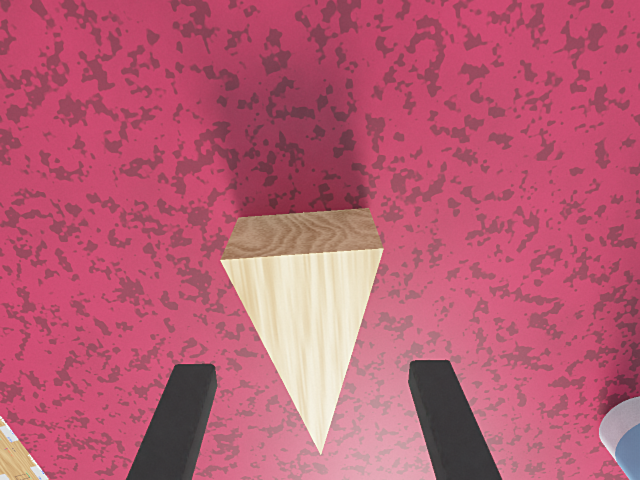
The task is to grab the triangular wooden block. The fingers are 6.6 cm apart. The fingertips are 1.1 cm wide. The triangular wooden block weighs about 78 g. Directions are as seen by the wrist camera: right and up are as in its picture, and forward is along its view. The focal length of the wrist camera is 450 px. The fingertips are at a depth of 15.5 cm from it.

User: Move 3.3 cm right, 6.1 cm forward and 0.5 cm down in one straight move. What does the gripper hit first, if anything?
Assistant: The triangular wooden block

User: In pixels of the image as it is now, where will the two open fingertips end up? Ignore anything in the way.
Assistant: [315, 348] and [453, 345]

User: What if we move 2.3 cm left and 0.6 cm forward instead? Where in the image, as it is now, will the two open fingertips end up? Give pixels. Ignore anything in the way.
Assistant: [155, 370] and [339, 367]

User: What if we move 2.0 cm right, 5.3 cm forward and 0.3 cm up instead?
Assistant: [285, 334] and [428, 332]

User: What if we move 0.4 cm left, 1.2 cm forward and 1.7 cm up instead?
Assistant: [213, 320] and [390, 317]

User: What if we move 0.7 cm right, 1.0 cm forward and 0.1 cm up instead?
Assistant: [242, 363] and [423, 360]

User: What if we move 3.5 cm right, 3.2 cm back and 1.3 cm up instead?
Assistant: [320, 363] and [559, 359]

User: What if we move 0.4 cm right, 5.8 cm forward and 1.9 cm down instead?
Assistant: [254, 378] and [393, 376]

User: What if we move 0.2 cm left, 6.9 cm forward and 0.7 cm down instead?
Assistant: [245, 347] and [378, 345]
